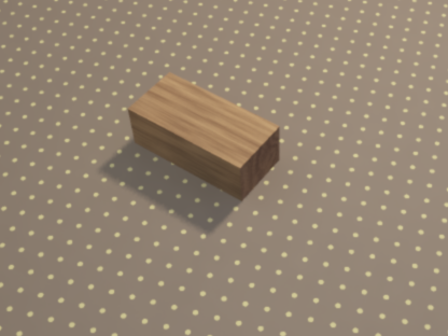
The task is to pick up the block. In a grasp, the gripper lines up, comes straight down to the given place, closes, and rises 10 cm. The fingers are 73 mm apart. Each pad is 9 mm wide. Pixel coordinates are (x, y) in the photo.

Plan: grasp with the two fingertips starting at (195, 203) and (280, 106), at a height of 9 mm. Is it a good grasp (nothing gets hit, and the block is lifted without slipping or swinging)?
Yes.
